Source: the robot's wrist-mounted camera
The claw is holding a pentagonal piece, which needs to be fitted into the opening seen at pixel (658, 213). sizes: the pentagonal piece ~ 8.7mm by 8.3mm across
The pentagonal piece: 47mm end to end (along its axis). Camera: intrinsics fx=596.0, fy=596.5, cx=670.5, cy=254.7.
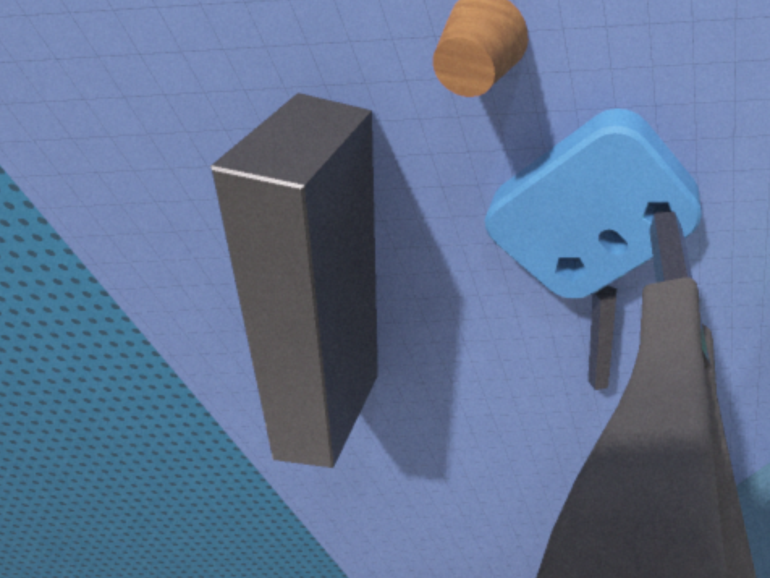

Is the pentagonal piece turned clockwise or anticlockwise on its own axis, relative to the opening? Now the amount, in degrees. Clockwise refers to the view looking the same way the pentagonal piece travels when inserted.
anticlockwise, 2°
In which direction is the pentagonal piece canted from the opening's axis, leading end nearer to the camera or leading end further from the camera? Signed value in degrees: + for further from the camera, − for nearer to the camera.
-2
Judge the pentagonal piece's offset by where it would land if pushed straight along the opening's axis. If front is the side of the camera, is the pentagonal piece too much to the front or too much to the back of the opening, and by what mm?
Too much to the front, 9.6 mm.
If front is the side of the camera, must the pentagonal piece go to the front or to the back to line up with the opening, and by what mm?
To the back, 9.6 mm.
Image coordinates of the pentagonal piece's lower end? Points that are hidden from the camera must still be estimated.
(665, 223)
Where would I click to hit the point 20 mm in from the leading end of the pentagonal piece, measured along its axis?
(673, 274)
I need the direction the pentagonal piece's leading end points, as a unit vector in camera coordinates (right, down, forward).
[-0.11, -0.63, 0.77]
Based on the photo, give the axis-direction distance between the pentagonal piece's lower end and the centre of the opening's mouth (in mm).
19.0 mm
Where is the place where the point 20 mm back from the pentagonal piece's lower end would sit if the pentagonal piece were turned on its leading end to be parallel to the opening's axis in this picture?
(666, 272)
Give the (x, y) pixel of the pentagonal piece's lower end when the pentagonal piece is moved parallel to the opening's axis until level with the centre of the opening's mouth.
(664, 185)
